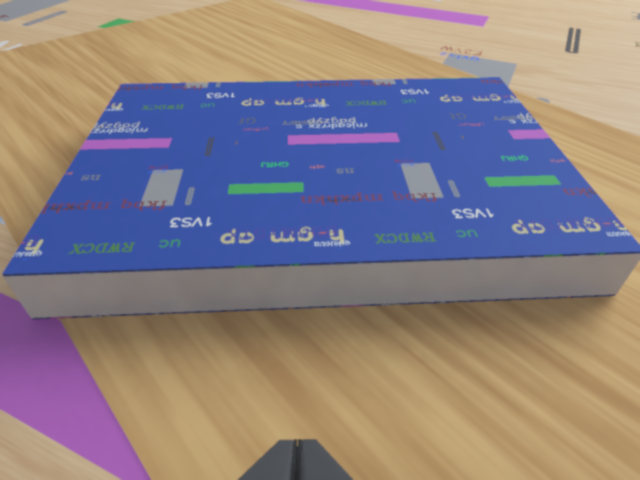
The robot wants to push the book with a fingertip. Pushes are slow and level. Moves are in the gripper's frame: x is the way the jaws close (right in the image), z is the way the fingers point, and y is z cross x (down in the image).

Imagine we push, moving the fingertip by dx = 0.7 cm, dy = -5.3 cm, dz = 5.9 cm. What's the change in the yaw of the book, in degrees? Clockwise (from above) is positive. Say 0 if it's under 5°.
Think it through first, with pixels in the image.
The push goes from (298, 462) to (319, 240).
In the image, it goes mostly up.
The center of mass is at (321, 169). Projected to the push's height, it's at (320, 180).
The push's line passes through the center of mass.
Pushing up, through the center of mass, slides it with almost no turn.
Answer: 0
